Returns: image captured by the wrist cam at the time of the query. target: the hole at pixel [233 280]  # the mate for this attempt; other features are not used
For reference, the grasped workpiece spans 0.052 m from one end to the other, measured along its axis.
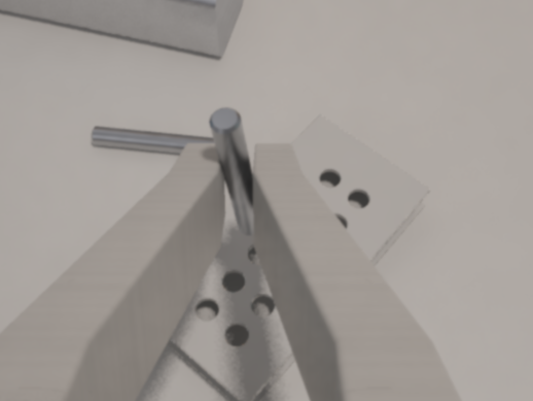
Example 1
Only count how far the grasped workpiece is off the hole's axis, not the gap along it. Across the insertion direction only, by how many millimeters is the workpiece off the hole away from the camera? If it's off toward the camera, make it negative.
+2.4 mm
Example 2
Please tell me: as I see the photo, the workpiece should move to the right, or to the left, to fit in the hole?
To the left
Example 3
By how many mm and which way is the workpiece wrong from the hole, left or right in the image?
6.6 mm right
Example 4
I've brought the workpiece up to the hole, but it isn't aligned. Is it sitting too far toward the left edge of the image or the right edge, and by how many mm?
The right edge, 6.6 mm
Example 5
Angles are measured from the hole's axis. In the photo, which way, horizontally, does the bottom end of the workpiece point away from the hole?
Right
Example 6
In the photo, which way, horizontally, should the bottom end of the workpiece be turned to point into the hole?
Left
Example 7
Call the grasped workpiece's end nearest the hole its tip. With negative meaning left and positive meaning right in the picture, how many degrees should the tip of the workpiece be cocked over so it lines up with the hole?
-4.4°
